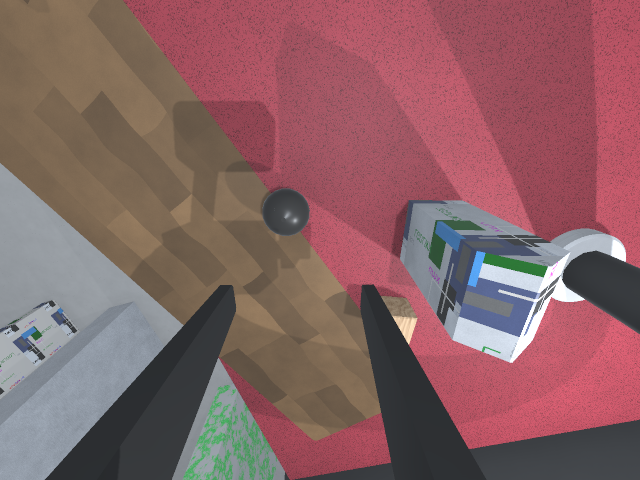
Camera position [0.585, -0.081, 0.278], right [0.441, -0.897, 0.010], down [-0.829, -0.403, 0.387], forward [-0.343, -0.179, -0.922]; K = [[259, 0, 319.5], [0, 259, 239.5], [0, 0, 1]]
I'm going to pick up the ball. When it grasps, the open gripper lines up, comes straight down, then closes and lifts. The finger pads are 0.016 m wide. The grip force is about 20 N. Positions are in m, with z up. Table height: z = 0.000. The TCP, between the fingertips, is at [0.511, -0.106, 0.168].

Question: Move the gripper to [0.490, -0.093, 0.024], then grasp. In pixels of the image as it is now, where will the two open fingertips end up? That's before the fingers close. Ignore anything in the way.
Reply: [257, 226] and [318, 225]

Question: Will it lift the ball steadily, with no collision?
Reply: Yes
